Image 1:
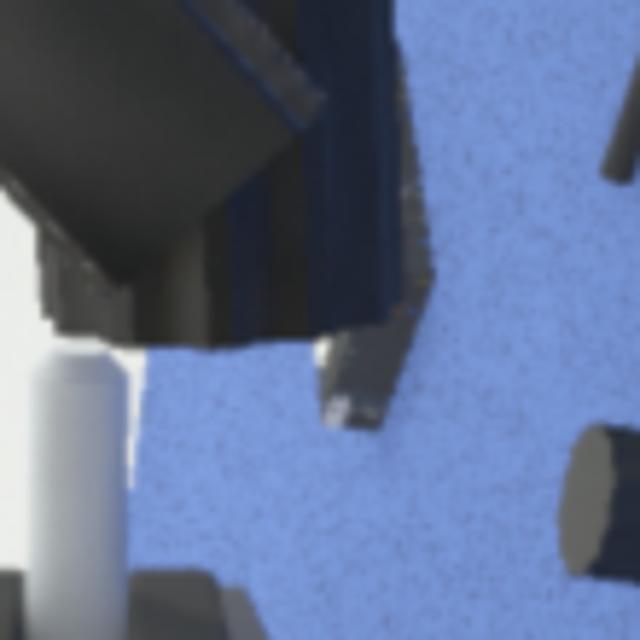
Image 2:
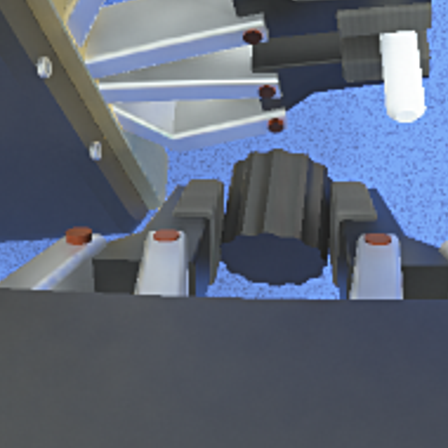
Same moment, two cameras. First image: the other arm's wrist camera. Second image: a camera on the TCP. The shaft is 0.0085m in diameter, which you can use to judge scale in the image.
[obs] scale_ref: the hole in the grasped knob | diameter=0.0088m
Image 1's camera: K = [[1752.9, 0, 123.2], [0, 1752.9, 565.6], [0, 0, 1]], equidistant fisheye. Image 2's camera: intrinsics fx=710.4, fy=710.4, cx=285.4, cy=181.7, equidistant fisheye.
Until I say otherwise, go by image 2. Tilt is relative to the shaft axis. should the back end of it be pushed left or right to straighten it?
right
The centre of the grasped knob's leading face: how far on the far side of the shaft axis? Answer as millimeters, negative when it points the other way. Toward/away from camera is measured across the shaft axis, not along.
+11.2
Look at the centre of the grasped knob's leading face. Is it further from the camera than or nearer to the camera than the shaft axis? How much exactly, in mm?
11.2 mm further
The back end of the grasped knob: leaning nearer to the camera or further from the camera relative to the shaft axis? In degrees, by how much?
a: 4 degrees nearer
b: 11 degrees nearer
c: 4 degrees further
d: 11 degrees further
a
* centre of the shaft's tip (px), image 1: x=77, y=349
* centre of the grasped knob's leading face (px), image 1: x=222, y=306
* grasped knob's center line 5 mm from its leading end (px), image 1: x=218, y=229
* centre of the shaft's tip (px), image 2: x=406, y=116
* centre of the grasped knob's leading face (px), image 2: x=281, y=180
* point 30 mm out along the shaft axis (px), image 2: x=417, y=241
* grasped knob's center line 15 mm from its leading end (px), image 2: x=274, y=237
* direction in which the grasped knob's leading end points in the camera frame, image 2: [0.10, -0.82, 0.57]
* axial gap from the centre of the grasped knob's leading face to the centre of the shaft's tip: 8.2 mm
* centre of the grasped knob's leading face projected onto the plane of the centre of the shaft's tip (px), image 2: x=282, y=149
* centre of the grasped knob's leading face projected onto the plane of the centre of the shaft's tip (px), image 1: x=219, y=431
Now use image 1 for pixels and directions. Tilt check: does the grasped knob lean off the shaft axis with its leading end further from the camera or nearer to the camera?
further
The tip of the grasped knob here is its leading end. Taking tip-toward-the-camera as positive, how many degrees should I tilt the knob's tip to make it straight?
4 degrees
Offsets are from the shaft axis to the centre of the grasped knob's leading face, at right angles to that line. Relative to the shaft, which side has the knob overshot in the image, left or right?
Right
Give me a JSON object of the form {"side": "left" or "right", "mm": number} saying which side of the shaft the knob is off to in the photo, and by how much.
{"side": "right", "mm": 10.3}
